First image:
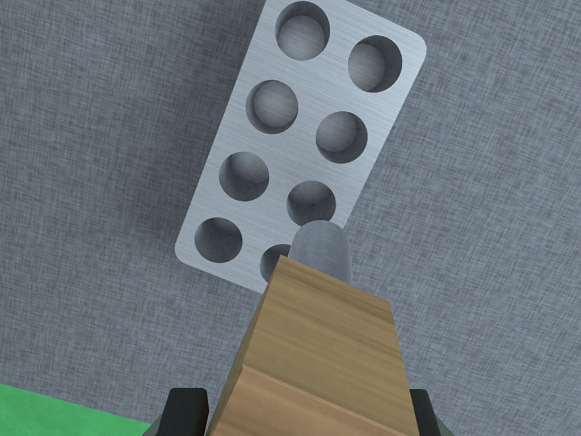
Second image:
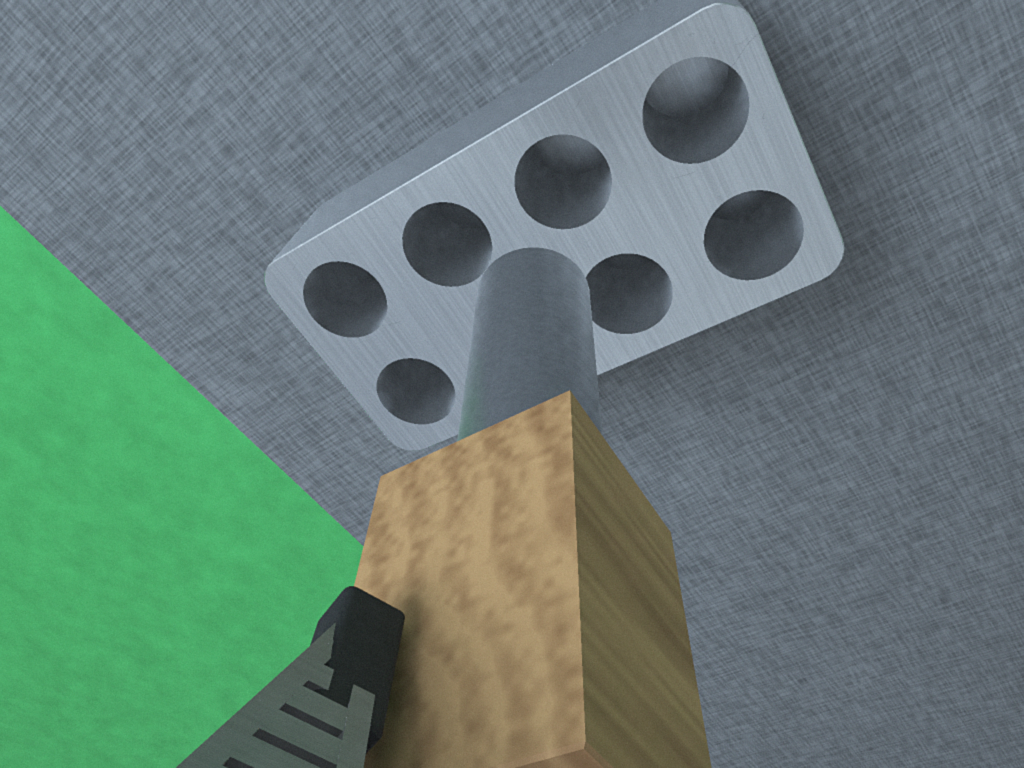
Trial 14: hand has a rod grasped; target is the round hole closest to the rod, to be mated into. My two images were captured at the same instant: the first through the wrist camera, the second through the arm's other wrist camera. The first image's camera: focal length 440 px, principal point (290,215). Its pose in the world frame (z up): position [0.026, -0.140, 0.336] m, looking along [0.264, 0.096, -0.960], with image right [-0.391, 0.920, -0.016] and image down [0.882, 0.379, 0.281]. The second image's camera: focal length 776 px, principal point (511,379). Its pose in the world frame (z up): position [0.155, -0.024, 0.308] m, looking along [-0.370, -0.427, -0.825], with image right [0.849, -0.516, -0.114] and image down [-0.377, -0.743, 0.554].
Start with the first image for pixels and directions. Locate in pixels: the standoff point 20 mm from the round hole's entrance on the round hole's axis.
(312,212)

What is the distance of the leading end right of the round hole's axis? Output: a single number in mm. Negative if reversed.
2.2

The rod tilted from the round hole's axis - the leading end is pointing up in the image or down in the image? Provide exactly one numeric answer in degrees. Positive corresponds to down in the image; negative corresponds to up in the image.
0

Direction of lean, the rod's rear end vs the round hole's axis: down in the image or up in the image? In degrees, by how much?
0°

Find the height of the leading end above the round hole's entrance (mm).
88.5 mm

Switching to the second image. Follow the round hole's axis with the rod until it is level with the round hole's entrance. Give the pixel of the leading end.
(555,182)

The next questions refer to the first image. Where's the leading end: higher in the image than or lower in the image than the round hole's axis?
higher

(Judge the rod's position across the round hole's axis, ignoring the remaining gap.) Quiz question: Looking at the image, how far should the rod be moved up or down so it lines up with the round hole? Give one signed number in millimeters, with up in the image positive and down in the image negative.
-1.1 mm

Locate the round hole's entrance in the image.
(311,205)

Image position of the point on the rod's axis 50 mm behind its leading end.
(315,292)

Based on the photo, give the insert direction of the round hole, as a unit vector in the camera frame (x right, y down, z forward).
[0.02, -0.28, 0.96]

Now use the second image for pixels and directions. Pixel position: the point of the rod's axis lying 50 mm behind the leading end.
(530,419)

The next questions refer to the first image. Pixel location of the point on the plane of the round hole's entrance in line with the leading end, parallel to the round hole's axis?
(314,203)

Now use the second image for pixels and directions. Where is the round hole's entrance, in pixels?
(562,183)

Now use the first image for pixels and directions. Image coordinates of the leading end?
(320,248)

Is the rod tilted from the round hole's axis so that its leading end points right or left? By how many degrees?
right, 5°

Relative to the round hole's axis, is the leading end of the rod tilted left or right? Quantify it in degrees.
right, 5°

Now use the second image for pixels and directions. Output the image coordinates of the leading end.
(533,298)

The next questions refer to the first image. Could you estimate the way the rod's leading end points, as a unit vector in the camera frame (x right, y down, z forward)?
[0.11, -0.29, 0.95]

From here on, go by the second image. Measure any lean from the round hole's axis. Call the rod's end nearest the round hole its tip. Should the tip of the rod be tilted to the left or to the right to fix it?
The tip should be tilted to the right.
